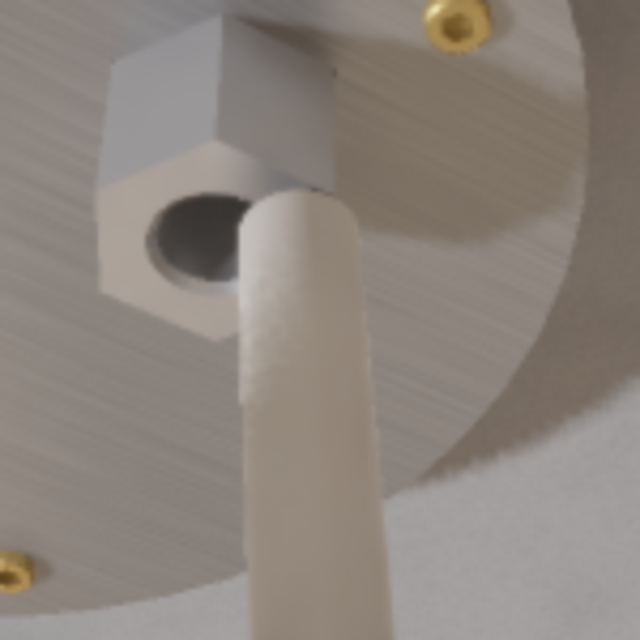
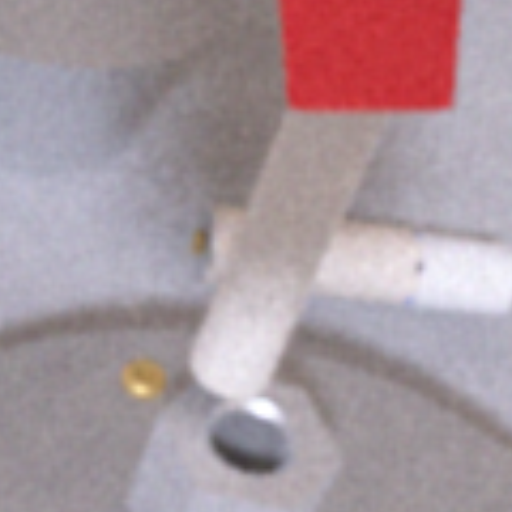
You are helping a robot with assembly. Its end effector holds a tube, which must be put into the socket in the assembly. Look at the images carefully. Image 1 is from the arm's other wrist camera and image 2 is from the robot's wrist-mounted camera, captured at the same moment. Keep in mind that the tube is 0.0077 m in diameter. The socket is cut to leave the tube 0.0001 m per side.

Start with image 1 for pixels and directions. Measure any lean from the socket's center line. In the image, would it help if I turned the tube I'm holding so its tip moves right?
Yes
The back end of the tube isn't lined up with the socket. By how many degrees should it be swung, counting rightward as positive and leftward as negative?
-2°
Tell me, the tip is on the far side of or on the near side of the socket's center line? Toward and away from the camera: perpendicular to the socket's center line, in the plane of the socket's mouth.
Near side
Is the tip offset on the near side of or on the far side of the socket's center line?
Near side
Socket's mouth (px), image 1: (215, 245)
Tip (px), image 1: (298, 235)
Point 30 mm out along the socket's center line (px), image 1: (199, 609)
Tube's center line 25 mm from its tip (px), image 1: (316, 539)
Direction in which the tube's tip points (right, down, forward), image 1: [-0.10, -0.64, 0.76]
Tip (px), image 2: (230, 368)
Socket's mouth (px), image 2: (252, 437)
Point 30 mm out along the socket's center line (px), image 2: (361, 206)
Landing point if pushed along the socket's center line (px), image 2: (222, 386)
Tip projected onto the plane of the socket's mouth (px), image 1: (298, 208)
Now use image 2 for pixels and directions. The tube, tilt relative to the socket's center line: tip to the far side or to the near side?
Near side
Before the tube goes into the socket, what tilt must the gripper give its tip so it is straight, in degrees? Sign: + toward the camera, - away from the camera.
-2°
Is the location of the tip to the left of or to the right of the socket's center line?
Left
